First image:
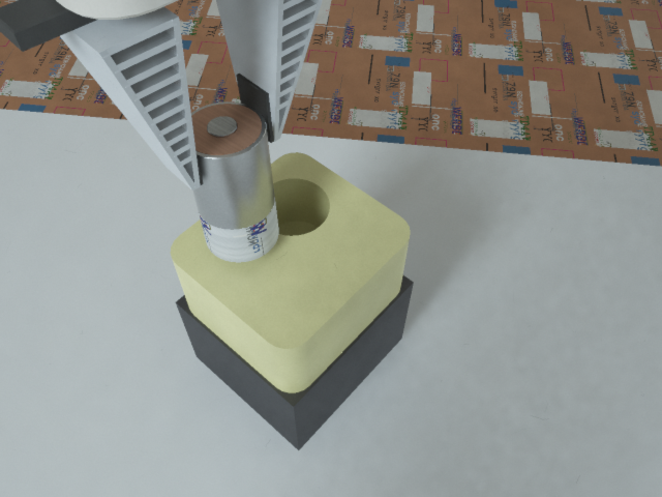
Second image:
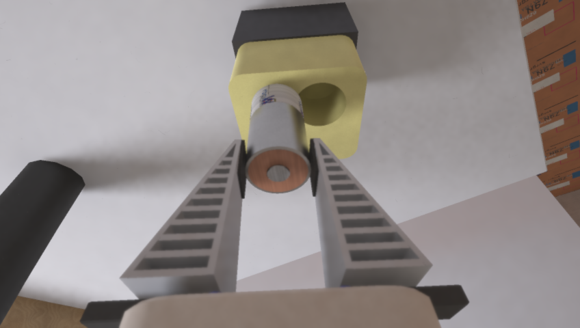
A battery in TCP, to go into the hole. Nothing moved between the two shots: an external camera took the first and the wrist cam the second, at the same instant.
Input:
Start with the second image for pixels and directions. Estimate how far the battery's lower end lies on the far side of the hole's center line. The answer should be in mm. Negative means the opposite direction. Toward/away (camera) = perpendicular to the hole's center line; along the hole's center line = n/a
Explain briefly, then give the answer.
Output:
The second image: leading end at (276, 106), hole at (320, 105)
The first image: leading end at (242, 234), hole at (293, 206)
Let g be the gap along the axis, d the offset away from the second image's camera, and s the offset to the right in the second image
s ≈ -28.9 mm
In the second image it looks -4.2 mm out along the axis: 0.58 g + 0.81 d + 0.11 s = -4.2
In the first image it looks -11.0 mm out along the axis: 0.63 g - 0.57 d + 0.53 s = -11.0
Solving: g = 3.5 mm, d = -3.7 mm
Answer: -3.7
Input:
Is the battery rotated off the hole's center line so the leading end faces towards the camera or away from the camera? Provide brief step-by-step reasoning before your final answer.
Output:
If it were straight, the battery would be seen about 35° from end-on
It's seen about 31° from end-on
Its tail end leans 35 - 31 = 4° towards the camera, so its leading end points away from the camera
Answer: Away
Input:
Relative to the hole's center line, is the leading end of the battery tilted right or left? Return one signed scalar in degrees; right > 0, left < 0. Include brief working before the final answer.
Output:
Leading end at (276, 106)
50 mm back along its center line: (277, 157)
If it were straight, that would be at (274, 162)
The difference has a component of 3.9 px right
At about 1.89 px/mm, that's 3.9 / 1.89 = 2.1 mm
Its tail end leans asin(2.1 / 50) = 2° that way, so its leading end points left
Answer: -2
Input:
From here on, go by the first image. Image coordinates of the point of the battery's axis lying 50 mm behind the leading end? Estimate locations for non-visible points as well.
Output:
(226, 150)
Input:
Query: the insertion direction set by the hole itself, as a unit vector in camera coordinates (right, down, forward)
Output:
[0.00, 0.58, 0.82]
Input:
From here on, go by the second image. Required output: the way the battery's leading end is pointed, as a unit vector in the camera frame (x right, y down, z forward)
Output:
[-0.05, -0.68, 0.73]
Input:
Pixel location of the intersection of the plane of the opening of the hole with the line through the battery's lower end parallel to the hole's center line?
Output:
(276, 103)
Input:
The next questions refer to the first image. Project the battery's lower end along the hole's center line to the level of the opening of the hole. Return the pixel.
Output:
(243, 238)
